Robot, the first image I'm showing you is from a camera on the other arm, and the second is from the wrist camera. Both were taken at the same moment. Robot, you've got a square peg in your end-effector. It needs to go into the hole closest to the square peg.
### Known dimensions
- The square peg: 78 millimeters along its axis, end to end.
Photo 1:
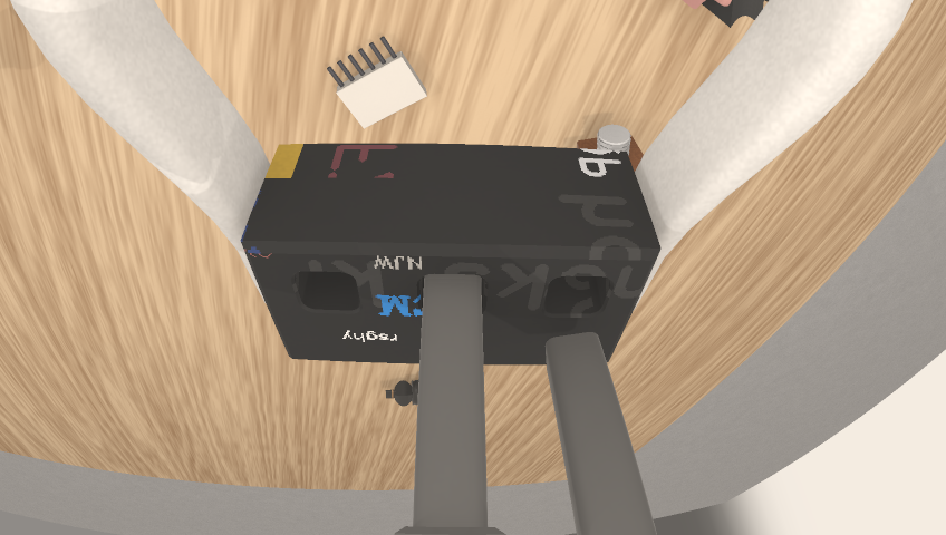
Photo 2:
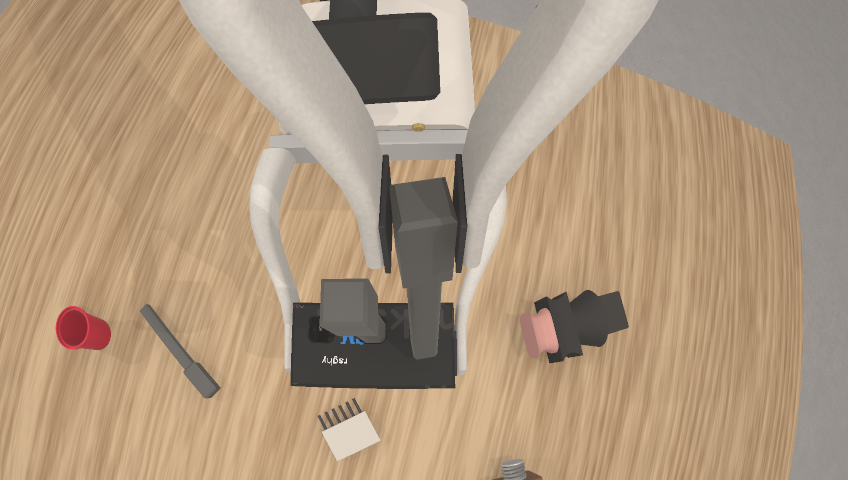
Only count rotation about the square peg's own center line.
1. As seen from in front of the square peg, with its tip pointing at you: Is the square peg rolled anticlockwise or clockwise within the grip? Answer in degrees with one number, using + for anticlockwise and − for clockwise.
-10
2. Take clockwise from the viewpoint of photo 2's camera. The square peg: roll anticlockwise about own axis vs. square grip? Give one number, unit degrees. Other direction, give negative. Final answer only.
+10
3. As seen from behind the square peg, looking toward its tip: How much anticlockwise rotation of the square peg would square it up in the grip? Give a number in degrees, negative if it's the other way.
-10
